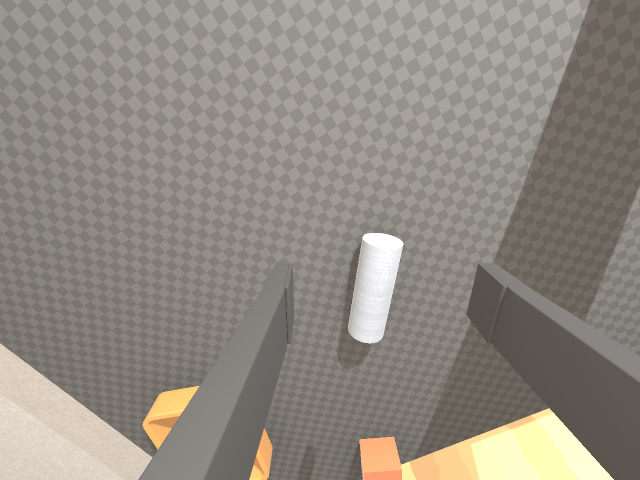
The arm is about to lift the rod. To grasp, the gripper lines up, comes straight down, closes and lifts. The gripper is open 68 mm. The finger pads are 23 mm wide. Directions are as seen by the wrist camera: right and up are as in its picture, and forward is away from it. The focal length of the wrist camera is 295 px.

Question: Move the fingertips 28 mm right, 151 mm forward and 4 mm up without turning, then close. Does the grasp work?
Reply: Yes

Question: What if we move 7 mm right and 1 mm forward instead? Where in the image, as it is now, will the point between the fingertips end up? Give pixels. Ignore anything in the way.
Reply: (400, 289)

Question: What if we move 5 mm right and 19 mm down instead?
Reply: (395, 338)
